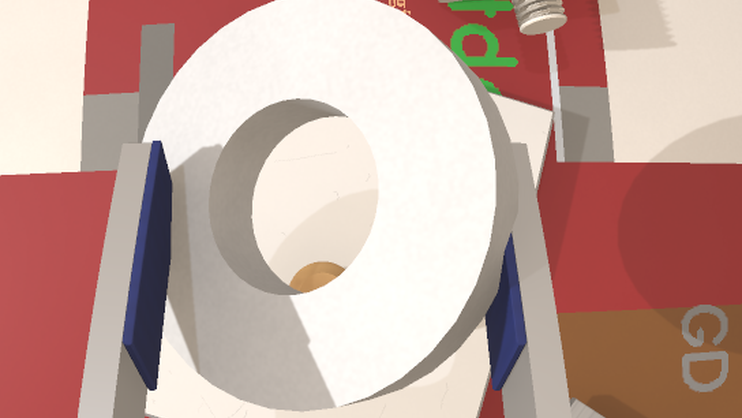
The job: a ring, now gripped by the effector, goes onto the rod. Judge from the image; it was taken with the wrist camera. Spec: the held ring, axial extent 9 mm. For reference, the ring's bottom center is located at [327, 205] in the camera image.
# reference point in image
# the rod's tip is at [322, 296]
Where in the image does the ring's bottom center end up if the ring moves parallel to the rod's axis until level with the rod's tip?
[326, 233]
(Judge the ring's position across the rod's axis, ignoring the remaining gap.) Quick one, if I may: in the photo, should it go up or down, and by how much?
Down, 10 mm
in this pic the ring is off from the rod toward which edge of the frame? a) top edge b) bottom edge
a
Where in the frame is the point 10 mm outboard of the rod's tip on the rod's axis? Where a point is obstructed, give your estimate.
[322, 295]
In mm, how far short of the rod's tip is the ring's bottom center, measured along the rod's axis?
Unclear from nearly end-on: roughly 32 to 46 mm. A side view would settle it.
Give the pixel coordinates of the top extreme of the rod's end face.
[322, 272]
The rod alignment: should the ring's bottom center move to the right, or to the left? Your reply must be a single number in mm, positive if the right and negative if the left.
-1
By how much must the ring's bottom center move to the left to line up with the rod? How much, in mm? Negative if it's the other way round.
+1
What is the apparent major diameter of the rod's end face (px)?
48 px
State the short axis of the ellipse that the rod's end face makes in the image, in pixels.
47 px
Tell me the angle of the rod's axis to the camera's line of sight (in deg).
1°
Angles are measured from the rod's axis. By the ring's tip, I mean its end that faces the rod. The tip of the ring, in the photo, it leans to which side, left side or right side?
right
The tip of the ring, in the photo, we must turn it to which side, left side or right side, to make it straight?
left
